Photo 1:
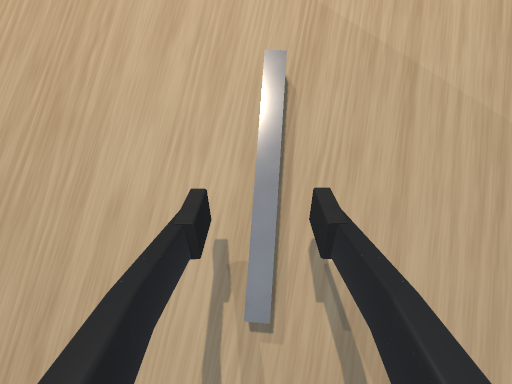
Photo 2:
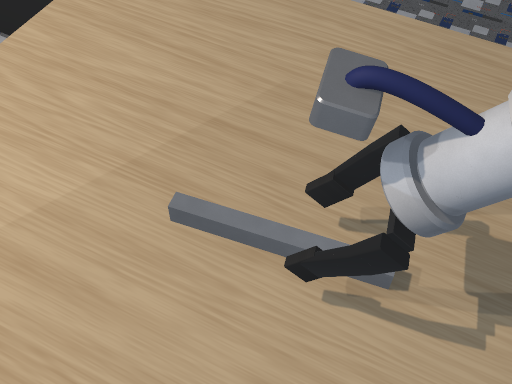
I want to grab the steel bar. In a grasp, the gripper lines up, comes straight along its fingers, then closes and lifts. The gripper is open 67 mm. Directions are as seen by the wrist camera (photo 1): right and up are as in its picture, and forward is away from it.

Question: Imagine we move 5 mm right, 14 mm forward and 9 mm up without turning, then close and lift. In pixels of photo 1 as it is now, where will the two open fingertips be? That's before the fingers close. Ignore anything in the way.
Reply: (220, 192) and (313, 191)

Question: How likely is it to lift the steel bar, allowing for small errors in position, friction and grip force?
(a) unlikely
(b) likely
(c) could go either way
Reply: c
